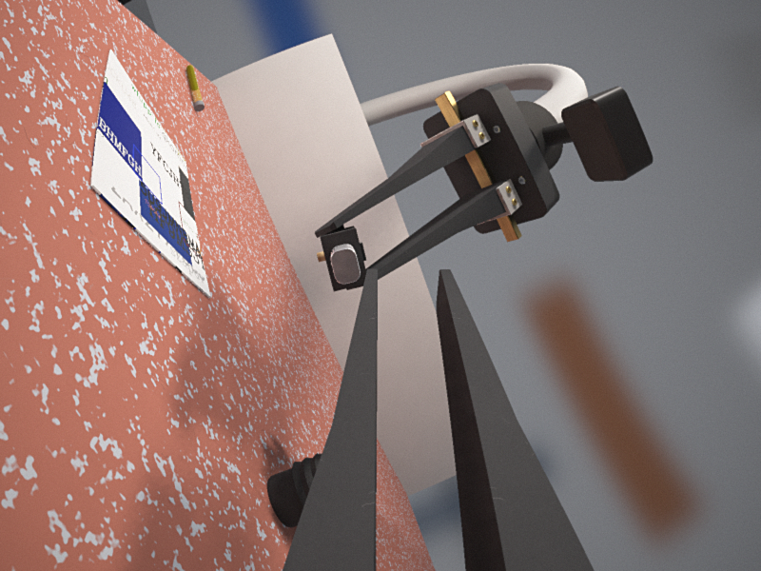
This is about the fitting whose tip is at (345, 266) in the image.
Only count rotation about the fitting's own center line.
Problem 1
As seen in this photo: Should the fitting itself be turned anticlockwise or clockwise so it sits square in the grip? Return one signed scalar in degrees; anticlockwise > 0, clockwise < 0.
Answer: 16
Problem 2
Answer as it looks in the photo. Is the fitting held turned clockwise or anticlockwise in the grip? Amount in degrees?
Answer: 16 degrees clockwise
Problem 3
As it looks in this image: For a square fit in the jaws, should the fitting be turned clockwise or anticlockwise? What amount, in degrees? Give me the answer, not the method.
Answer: 16 degrees anticlockwise
